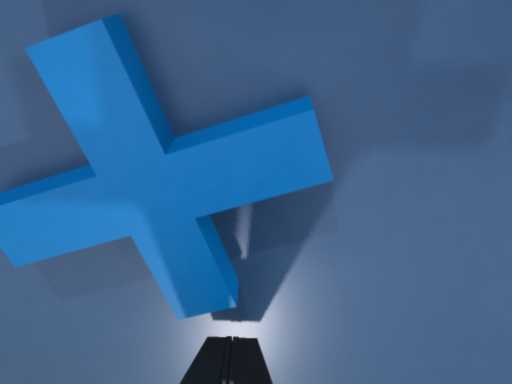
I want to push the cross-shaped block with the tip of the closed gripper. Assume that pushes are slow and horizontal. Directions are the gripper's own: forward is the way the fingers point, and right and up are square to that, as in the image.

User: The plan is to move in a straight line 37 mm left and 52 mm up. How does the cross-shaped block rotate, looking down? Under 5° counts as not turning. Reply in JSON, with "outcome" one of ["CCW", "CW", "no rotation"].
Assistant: {"outcome": "CW"}

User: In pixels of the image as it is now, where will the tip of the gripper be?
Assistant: (101, 213)

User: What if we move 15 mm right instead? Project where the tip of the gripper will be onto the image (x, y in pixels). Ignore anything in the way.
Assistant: (275, 347)

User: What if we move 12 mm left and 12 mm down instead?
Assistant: (200, 368)
